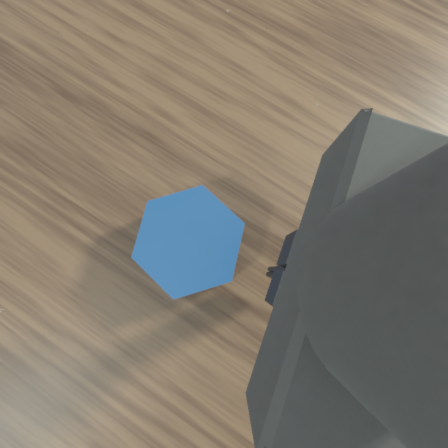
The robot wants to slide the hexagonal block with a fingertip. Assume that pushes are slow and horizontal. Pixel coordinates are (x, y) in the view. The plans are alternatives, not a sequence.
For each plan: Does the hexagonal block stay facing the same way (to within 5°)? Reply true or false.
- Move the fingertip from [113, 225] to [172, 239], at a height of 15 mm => true
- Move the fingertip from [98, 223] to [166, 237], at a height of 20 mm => true
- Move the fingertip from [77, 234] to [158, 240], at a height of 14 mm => true
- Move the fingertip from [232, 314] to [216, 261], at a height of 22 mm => false
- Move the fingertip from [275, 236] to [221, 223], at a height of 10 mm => false
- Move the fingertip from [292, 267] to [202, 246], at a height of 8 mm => true
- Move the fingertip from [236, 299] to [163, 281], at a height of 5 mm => false
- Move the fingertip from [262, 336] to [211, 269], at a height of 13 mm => true
